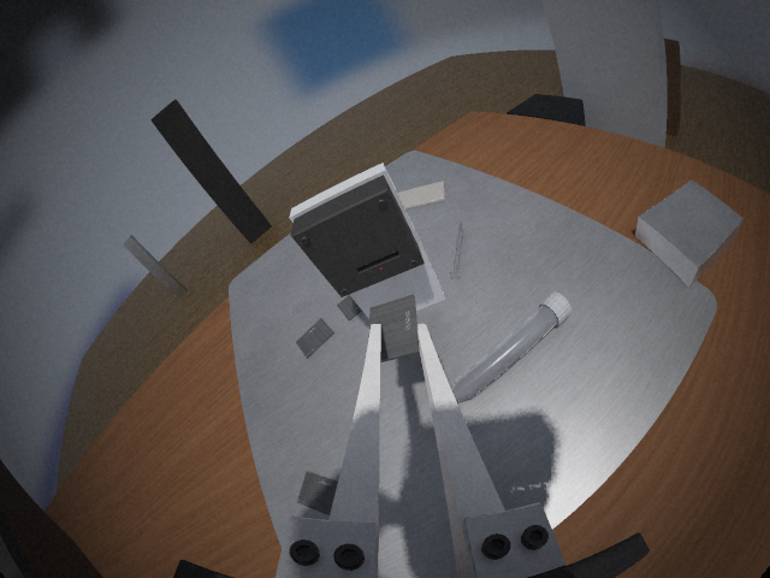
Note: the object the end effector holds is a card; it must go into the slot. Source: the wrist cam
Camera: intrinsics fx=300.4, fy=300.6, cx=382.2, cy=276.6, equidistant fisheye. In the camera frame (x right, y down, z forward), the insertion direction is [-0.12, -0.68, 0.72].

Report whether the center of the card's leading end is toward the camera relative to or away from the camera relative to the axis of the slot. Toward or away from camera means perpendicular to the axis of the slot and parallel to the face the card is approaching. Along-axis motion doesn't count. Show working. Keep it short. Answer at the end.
Leading end at [391, 302], slot at [377, 262]
Gap along the axis ≈ 26.1 mm
Pushed straight in, it lands at [385, 267]
Its miss has a component of 6.4 px away from the camera
Scale that way ≈ 1.35 px/mm
Offset = 6.4 / 1.35 = 4.7 mm
Answer: Away
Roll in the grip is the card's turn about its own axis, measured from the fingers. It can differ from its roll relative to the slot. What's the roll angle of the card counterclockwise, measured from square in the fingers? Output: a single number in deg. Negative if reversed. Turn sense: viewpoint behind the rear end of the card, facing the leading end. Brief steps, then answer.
Across its leading end, its midline runs from [370, 308] to [414, 295]
Square in the fingers, that would run from [368, 302] to [415, 302]
So it's rolled about 27° counterclockwise
Answer: 27
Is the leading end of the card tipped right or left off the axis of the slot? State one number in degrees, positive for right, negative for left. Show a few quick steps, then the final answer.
Leading end at [391, 302]
30 mm back along its center line: [393, 354]
If it were straight, that would be at [401, 352]
The difference has a component of 8.5 px left
At about 2.28 px/mm, that's 8.5 / 2.28 = 3.7 mm
Its rear end leans asin(3.7 / 30) = 7° that way, so its leading end points right
Answer: 7
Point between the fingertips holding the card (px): [398, 327]
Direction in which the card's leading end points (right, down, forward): [0.00, -0.72, 0.69]
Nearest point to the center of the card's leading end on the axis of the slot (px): [383, 297]
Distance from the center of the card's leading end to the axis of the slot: 6.0 mm
